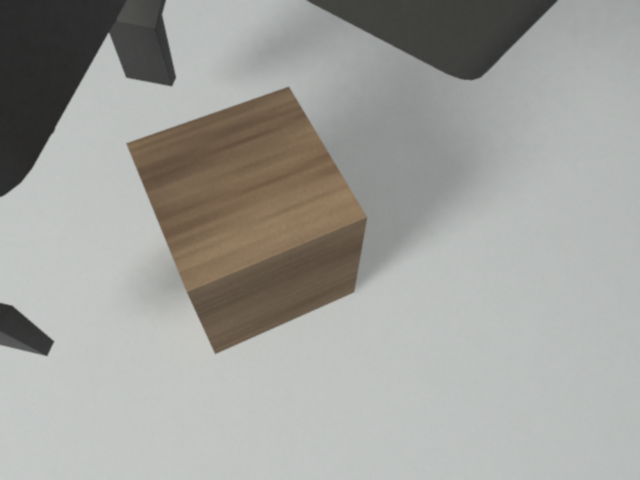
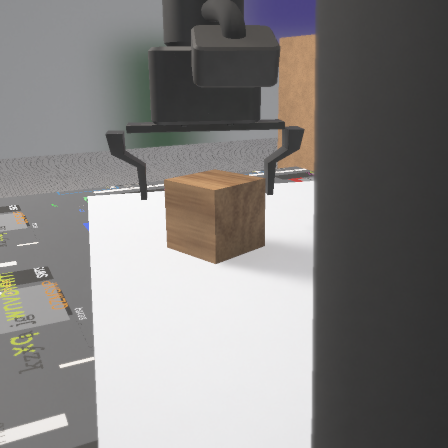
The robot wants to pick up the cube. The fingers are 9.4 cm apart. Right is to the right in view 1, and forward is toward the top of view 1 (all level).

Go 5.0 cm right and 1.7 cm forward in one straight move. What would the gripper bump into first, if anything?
The cube
